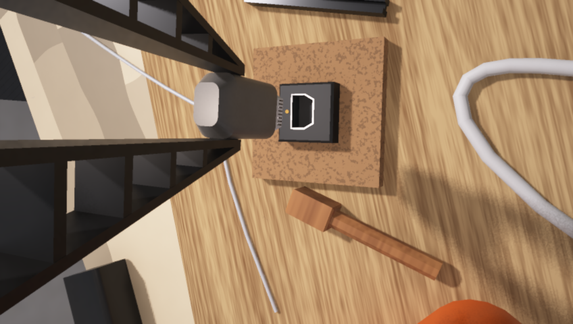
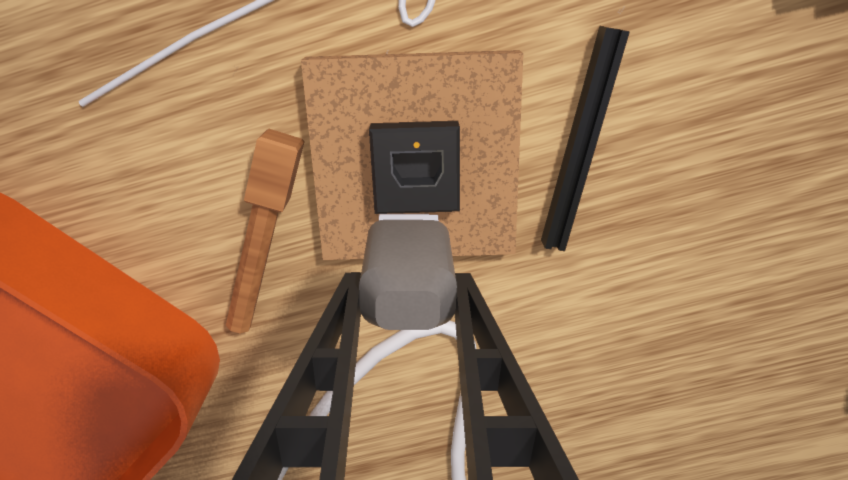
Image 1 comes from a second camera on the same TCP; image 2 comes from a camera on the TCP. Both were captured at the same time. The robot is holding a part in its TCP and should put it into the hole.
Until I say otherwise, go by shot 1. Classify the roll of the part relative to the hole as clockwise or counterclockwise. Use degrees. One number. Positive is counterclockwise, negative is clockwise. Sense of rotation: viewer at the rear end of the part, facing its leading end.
-3
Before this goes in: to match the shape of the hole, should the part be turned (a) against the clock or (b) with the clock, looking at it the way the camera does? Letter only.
a
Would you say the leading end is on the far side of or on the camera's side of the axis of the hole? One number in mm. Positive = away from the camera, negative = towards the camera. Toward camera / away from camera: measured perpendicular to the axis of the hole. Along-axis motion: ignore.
-6
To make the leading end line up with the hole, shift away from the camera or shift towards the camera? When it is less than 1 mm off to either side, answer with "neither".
Away
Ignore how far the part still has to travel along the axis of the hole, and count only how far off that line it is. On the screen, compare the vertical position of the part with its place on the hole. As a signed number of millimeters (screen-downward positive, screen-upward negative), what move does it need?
-2 mm
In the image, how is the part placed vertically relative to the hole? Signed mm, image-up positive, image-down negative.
-2 mm
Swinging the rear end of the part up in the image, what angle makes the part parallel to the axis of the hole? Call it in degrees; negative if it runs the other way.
-1
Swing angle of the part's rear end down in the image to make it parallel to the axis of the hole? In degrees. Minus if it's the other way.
+1
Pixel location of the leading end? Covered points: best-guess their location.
(270, 112)
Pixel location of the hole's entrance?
(302, 111)
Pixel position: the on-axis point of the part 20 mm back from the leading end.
(245, 109)
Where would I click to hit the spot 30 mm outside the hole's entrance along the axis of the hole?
(274, 108)
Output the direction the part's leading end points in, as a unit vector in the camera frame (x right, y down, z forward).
[0.45, -0.05, 0.89]
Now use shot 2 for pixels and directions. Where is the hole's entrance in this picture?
(417, 169)
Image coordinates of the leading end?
(408, 232)
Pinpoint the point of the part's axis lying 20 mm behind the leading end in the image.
(408, 263)
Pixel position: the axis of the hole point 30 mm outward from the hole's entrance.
(417, 198)
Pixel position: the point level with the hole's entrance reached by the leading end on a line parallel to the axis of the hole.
(410, 184)
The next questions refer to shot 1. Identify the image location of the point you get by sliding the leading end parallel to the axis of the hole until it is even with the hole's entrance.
(311, 116)
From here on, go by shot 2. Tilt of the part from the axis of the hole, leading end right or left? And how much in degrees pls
1° left
